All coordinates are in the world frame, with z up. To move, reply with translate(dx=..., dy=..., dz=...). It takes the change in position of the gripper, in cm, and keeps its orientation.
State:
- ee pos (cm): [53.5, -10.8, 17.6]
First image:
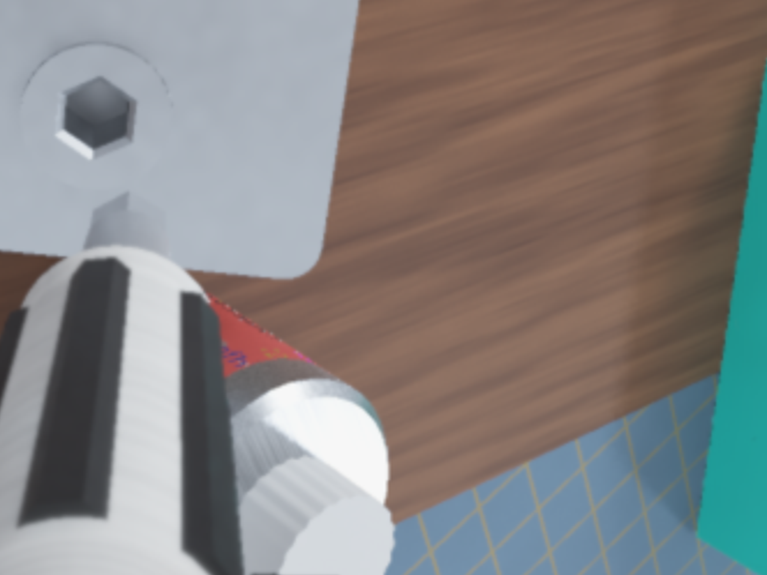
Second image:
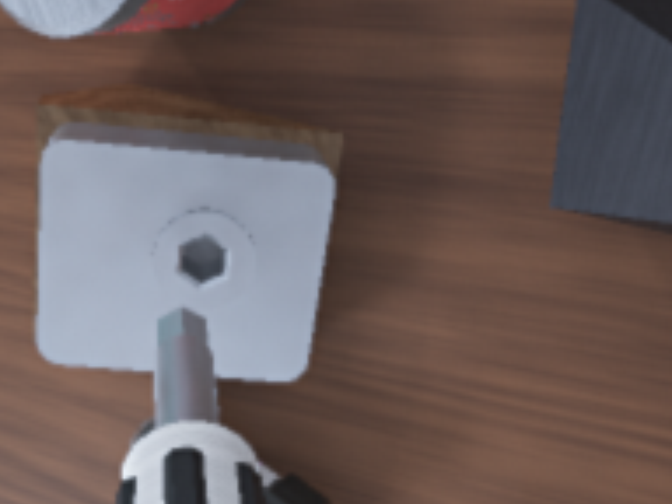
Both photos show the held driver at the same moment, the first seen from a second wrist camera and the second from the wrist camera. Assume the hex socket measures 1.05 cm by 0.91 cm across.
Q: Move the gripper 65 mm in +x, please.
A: translate(dx=6.5, dy=0.0, dz=0.0)
